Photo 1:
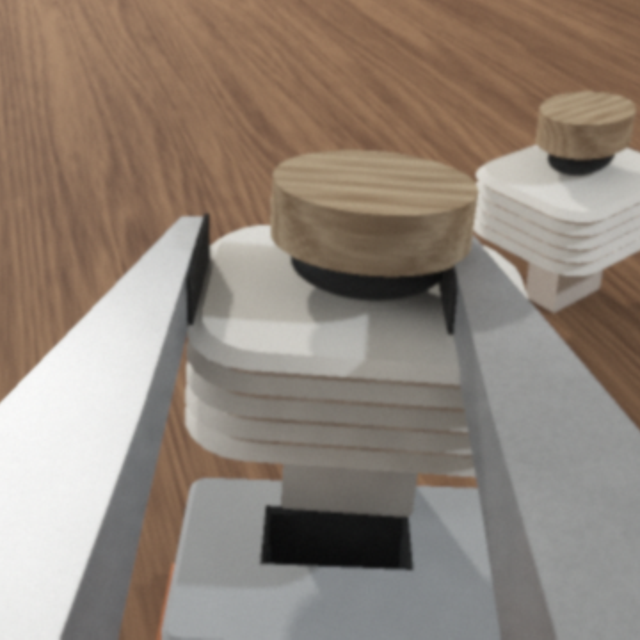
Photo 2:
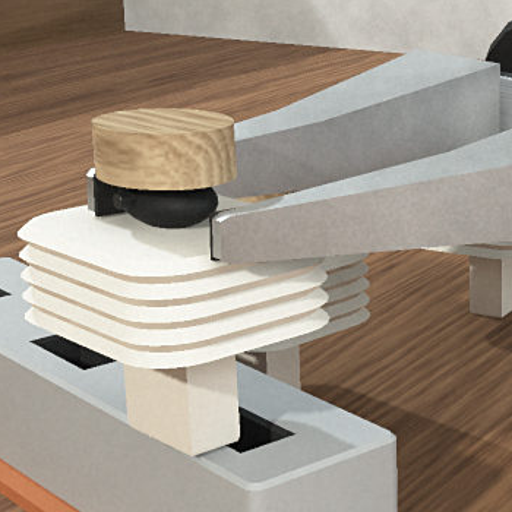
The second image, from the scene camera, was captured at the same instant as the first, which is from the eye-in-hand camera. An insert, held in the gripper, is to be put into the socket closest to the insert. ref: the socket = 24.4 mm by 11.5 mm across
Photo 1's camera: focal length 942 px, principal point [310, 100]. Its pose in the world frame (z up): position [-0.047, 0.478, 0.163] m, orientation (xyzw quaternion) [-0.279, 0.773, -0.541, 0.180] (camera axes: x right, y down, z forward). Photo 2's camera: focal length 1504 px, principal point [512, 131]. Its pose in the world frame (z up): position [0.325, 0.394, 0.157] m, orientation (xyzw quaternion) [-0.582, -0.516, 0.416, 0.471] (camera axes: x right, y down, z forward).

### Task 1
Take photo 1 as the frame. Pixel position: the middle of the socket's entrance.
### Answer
[336, 536]

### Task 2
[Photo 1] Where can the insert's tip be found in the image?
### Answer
[345, 491]

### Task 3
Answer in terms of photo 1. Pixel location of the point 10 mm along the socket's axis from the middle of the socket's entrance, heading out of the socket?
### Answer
[338, 492]

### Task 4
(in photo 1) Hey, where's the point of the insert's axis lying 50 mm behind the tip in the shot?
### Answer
[368, 258]

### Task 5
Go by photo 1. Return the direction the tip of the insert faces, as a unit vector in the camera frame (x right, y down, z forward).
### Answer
[-0.06, 0.93, 0.35]

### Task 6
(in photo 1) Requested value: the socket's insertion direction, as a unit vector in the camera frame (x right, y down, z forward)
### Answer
[-0.02, 0.94, 0.35]

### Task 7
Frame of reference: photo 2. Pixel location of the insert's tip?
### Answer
[183, 433]

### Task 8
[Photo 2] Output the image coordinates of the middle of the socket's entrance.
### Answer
[231, 424]

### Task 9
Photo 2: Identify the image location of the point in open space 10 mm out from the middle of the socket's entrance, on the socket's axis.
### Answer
[229, 379]

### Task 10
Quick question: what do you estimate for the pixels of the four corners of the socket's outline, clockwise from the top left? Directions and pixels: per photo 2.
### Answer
[175, 415], [222, 400], [289, 434], [242, 450]

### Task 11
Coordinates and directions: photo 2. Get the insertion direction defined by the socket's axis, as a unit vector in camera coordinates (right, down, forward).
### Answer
[0.00, 0.98, 0.21]

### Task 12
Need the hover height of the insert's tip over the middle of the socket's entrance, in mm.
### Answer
0.6 mm

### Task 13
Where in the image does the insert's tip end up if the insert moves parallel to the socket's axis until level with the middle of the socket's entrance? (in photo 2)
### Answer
[183, 436]

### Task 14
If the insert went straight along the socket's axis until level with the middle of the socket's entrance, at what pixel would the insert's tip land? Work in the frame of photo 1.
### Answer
[345, 493]

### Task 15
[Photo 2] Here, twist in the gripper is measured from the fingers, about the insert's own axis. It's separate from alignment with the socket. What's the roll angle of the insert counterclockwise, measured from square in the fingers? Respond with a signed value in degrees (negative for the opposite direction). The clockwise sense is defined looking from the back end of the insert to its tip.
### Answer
0

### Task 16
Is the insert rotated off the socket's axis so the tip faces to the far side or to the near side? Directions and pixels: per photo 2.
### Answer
near side

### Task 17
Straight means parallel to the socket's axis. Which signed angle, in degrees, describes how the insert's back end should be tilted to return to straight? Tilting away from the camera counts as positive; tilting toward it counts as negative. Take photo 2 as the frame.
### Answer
-2°

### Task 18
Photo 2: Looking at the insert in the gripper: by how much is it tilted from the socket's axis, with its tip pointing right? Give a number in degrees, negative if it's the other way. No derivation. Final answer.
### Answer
1

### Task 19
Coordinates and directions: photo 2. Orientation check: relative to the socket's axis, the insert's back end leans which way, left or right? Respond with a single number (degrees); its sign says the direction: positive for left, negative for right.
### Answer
1

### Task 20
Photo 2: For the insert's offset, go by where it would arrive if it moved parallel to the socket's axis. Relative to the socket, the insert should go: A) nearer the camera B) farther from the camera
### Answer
B

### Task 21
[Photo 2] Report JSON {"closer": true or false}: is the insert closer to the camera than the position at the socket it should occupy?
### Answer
{"closer": true}

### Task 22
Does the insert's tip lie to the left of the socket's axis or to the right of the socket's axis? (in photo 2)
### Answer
left

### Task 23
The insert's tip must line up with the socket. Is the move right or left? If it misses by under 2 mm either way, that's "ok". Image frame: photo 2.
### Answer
right

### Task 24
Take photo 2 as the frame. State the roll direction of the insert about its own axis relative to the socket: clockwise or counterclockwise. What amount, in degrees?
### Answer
0°

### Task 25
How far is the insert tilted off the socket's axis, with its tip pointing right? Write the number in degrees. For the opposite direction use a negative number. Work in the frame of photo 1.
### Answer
-2

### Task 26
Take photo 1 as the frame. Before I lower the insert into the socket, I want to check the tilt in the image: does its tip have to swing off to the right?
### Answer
Yes

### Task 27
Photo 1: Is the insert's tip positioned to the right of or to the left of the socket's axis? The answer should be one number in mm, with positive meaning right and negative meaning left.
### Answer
1.3

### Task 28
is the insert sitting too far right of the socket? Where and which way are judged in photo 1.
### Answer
yes
